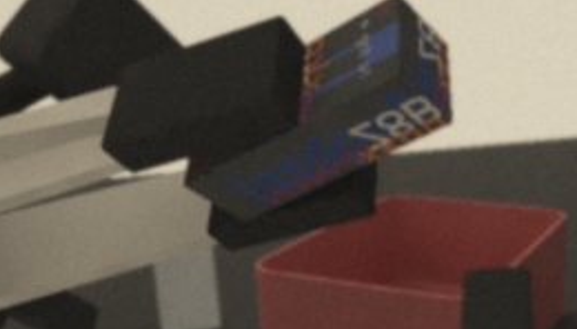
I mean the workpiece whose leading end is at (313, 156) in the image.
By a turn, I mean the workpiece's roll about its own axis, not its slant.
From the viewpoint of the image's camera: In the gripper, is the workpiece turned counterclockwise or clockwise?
counterclockwise

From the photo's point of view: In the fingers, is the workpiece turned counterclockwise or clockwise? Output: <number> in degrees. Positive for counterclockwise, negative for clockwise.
13

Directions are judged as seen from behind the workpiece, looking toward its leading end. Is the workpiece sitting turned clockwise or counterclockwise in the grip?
clockwise

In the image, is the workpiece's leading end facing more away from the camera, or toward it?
toward
